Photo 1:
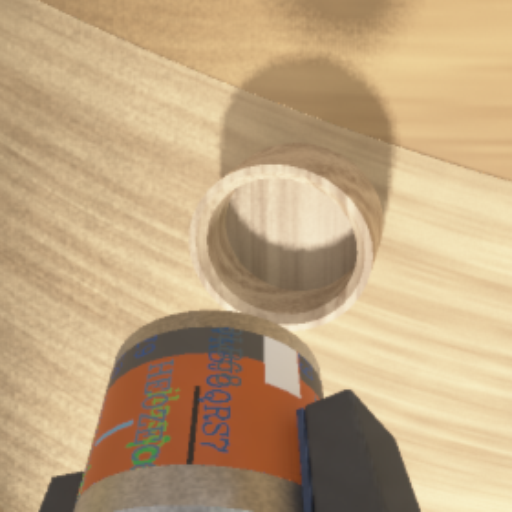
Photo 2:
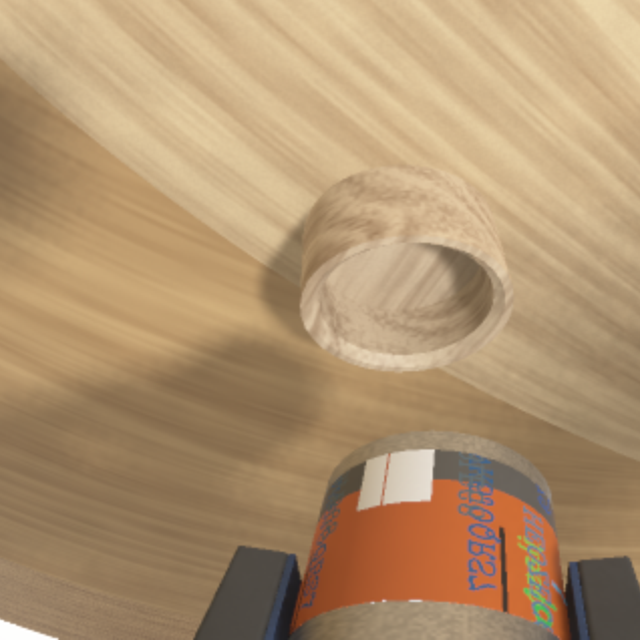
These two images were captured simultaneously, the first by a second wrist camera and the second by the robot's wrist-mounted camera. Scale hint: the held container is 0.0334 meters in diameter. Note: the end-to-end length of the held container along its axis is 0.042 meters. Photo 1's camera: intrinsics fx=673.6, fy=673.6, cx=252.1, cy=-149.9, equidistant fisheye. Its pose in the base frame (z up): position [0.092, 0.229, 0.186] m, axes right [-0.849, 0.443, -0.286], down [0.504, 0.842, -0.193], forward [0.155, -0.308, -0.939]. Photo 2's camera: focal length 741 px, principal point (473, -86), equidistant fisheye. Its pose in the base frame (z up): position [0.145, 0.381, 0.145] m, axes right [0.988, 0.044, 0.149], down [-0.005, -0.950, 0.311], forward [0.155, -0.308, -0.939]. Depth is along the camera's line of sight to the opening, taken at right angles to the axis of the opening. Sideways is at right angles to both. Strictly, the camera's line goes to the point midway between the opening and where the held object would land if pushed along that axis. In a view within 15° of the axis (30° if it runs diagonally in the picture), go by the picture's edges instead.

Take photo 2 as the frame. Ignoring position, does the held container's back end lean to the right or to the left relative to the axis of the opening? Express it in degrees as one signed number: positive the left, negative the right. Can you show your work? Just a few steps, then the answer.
Leading end at (439, 500)
20 mm back along its center line: (433, 596)
If it were straight, that would be at (457, 614)
The difference has a component of 20.5 px to the left
At about 7.62 px/mm, that's 20.5 / 7.62 = 2.7 mm
Its back end leans asin(2.7 / 20) = 8° that way, so its leading end points to the right
=> 8
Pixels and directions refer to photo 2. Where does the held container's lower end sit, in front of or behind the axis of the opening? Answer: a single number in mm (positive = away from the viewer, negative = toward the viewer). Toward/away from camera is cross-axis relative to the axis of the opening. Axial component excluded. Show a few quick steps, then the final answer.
Photo 2: leading end at (439, 500), opening at (408, 310)
Photo 1: leading end at (217, 375), opening at (277, 251)
Let g be the gap along the axis, d the offset away from photo 2's camera, and s the offset to the right in photo 2
s ≈ 0.9 mm
In photo 2 it looks 31.4 mm out along the axis: 0.75 g + 0.66 d = 31.4
In photo 1 it looks 4.5 mm across the axis (right is positive): -0.89 d - 0.46 s = 4.5
Solving: g = 46.7 mm, d = -5.5 mm
=> -5.5
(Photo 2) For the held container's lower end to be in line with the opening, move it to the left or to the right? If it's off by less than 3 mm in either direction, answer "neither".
neither
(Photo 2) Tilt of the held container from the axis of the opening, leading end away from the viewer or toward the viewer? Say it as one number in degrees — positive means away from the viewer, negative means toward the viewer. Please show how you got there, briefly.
If it were straight, the held container would be seen about 64° from end-on
It's seen about 45° from end-on
Its back end leans 64 - 45 = 19° toward the viewer, so its leading end points away from the viewer
=> 19
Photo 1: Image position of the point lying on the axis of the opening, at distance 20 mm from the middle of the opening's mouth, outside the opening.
(251, 286)
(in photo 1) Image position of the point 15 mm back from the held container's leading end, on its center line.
(212, 438)
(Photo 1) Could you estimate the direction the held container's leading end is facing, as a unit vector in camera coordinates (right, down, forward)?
[0.00, 0.00, 1.00]
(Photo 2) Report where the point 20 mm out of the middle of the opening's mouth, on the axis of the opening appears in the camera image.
(417, 389)
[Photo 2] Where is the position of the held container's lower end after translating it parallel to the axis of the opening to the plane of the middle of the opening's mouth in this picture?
(410, 292)
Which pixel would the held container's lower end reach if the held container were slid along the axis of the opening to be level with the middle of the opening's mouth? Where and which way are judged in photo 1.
(286, 272)
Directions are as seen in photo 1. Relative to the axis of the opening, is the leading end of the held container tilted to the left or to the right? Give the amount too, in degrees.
20 deg left
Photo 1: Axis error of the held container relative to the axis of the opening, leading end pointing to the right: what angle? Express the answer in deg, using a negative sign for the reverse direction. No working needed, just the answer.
-20
